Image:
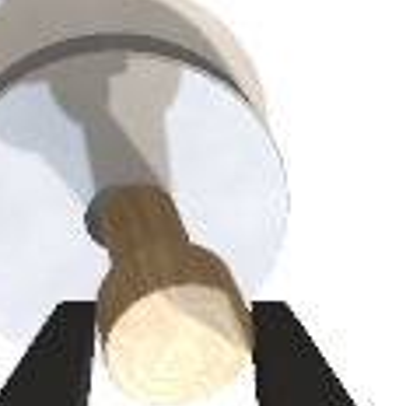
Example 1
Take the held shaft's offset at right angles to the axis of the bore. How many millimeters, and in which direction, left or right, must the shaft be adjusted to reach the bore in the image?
4 mm, left
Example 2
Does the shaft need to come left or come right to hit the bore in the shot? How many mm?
Left, 4 mm
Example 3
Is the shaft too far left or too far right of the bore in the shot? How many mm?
Right, 4 mm
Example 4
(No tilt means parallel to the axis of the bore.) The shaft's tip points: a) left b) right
a
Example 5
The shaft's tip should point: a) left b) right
b
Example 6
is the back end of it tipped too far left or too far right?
right
